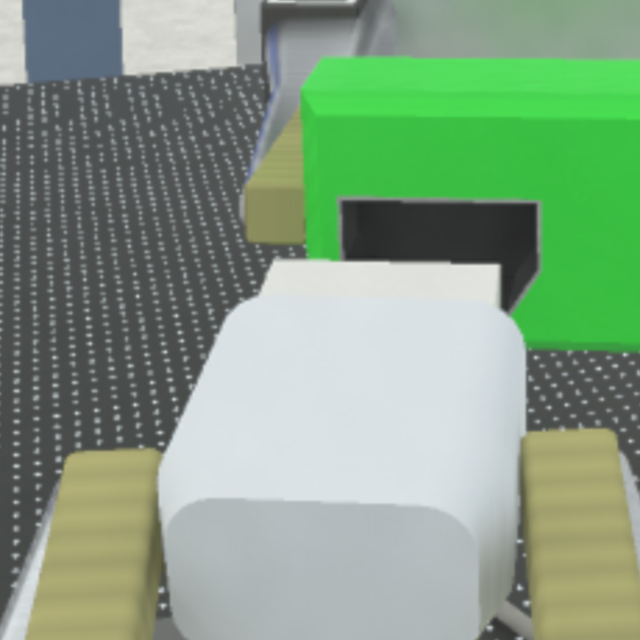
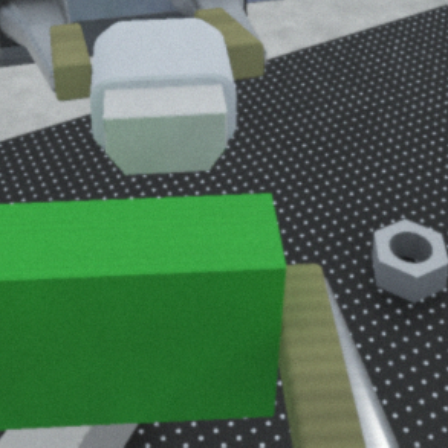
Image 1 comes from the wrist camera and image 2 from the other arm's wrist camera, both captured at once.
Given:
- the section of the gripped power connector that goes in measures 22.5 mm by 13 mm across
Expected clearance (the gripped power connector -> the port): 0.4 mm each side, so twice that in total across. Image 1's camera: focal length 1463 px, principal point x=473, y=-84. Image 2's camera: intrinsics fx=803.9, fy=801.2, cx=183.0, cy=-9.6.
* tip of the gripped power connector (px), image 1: x=388, y=319
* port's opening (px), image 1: x=439, y=256
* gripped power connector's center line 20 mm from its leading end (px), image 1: x=357, y=443
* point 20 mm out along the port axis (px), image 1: x=417, y=335
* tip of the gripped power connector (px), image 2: x=166, y=145
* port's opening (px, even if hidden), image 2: x=160, y=278
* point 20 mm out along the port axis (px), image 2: x=157, y=189
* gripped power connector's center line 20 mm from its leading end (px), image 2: x=162, y=88
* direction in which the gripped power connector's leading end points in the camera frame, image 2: [0.06, 0.42, -0.91]
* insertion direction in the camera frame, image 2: [0.05, 0.50, -0.87]
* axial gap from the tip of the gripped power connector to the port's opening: 26.2 mm
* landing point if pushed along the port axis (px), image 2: x=171, y=256
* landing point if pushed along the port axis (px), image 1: x=422, y=216
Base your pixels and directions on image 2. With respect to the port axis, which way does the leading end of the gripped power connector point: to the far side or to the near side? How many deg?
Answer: 5.1° to the near side
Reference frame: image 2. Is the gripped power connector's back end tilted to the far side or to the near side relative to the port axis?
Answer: far side
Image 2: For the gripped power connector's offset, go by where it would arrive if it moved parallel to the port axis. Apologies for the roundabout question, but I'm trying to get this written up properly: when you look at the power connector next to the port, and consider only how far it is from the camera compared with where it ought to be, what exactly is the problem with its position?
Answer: It's too close to the camera
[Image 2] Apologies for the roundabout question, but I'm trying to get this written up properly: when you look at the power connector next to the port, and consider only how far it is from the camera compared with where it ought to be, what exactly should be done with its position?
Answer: Move it farther from the camera
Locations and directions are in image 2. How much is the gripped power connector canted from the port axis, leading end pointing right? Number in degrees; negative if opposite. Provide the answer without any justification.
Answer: 0.8
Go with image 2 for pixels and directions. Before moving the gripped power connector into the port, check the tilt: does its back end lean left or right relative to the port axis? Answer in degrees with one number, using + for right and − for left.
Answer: -0.8
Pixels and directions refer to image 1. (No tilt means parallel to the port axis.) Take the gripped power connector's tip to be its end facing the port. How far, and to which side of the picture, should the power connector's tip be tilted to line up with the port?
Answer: 2.3° to the right
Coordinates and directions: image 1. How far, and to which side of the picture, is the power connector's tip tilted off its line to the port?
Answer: 2.3° to the left
